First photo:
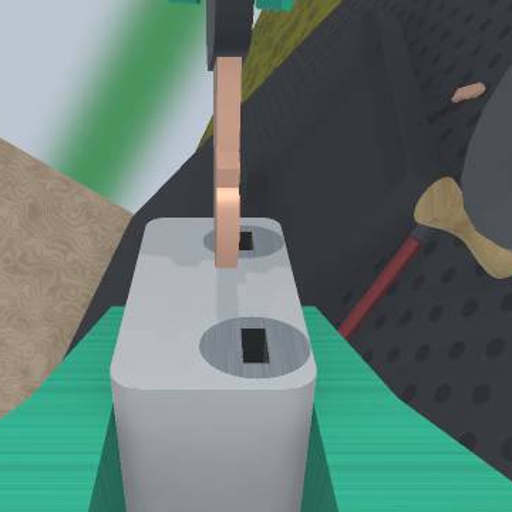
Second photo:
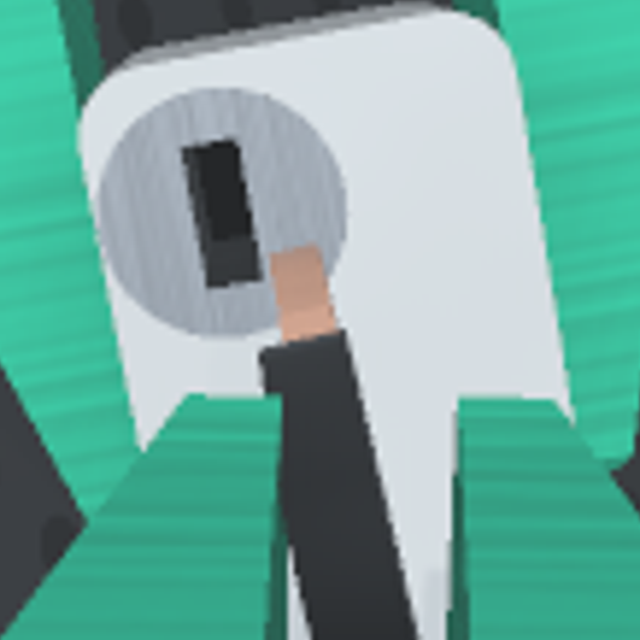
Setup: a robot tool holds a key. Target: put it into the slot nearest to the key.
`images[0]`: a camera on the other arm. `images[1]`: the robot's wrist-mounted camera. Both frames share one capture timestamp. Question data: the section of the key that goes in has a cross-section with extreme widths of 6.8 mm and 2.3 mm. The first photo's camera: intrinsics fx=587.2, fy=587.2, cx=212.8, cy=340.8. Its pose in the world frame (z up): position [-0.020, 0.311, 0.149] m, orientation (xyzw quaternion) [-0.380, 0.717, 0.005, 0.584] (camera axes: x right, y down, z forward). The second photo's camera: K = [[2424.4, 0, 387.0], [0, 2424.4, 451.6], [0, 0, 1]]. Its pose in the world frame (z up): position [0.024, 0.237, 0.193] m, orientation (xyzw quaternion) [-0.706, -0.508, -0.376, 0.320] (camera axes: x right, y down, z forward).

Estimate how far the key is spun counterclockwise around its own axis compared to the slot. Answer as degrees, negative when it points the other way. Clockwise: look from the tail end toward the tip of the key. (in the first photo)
3
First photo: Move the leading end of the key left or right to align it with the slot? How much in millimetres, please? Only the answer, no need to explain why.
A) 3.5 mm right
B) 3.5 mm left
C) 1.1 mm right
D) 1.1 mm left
A
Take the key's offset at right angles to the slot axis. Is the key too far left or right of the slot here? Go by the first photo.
left
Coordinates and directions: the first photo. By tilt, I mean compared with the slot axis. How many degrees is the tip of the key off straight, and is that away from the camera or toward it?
18°, toward the camera
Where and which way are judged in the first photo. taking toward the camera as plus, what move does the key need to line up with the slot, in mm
+2.5 mm
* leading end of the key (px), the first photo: (226, 266)
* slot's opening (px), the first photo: (254, 345)
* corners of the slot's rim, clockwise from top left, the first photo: (240, 328), (265, 328), (270, 364), (243, 364)
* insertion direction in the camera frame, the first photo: [0.00, 0.84, 0.55]
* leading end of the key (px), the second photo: (301, 275)
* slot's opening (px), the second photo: (222, 213)
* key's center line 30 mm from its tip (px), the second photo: (366, 620)
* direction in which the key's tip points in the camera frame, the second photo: [-0.11, -0.49, 0.87]
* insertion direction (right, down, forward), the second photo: [-0.06, -0.20, 0.98]
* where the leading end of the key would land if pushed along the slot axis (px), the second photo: (296, 253)
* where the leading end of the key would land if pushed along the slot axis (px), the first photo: (225, 333)
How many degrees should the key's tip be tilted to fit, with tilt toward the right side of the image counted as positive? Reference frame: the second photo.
3°
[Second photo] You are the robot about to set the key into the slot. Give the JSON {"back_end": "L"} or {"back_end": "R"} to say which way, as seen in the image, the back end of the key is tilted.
{"back_end": "R"}
